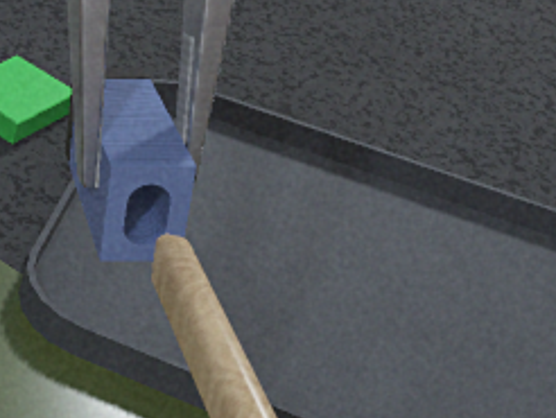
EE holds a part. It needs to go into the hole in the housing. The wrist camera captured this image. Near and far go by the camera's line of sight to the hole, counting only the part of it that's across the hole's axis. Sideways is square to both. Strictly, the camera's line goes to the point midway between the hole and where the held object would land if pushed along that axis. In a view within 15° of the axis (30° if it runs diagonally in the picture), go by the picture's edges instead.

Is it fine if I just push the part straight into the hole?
Yes. It's lined up and straight, so push it straight in.
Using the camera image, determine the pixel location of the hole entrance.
(146, 215)
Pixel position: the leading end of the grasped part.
(164, 250)
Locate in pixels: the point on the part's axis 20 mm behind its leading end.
(198, 322)
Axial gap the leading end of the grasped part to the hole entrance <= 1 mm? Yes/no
No
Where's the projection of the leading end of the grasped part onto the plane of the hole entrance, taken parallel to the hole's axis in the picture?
(149, 214)
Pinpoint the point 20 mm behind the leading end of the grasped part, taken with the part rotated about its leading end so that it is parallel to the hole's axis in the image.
(195, 323)
